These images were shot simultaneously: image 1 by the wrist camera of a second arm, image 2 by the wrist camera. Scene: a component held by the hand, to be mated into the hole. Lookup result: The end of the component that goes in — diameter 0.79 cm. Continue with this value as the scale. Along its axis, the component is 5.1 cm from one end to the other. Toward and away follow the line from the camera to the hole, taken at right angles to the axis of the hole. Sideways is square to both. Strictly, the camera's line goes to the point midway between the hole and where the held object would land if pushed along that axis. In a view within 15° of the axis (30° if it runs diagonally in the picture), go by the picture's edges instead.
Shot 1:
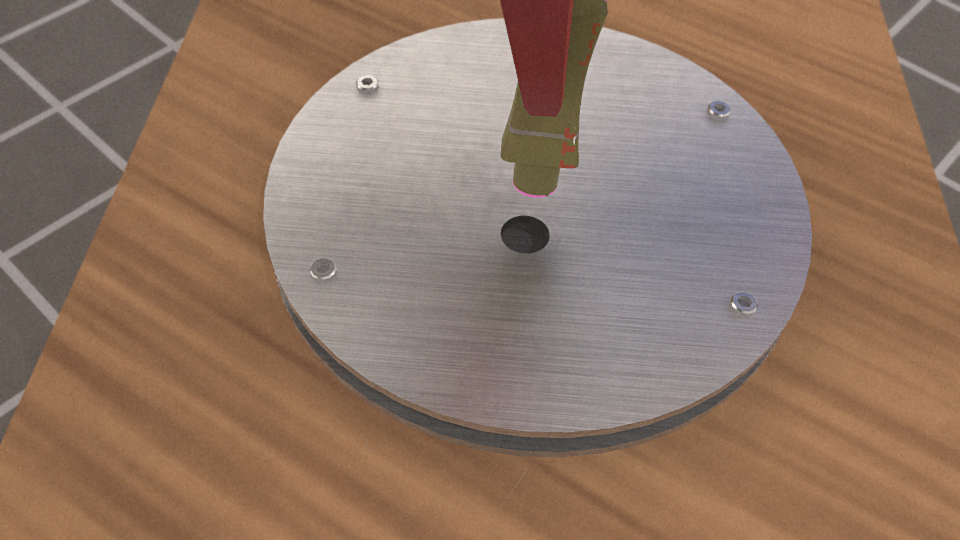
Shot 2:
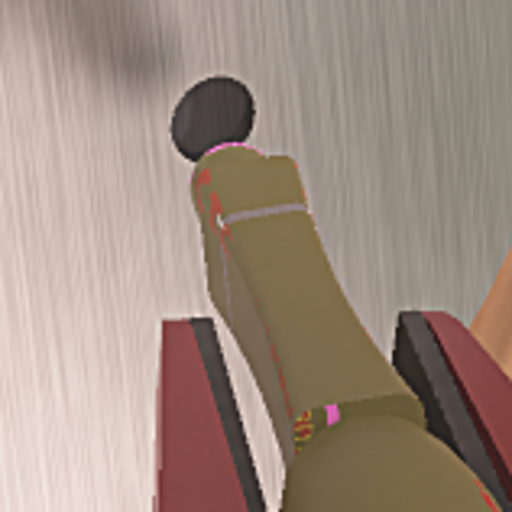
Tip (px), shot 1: (534, 184)
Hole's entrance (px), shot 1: (525, 234)
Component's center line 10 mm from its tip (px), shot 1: (542, 136)
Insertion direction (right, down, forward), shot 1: [-0.03, 0.60, 0.80]
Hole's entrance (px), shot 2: (213, 120)
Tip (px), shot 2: (231, 182)
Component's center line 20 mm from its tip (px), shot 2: (300, 341)
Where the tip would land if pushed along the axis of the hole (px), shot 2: (183, 121)
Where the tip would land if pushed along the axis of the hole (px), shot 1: (530, 221)
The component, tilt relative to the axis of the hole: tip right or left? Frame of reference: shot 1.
Left
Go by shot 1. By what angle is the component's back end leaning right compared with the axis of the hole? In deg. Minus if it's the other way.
2
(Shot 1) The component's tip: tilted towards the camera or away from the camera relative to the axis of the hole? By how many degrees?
Towards, 12°
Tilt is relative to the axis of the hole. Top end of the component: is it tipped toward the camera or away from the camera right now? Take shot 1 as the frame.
away
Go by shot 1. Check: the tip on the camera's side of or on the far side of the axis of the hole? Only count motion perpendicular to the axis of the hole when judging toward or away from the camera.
Far side
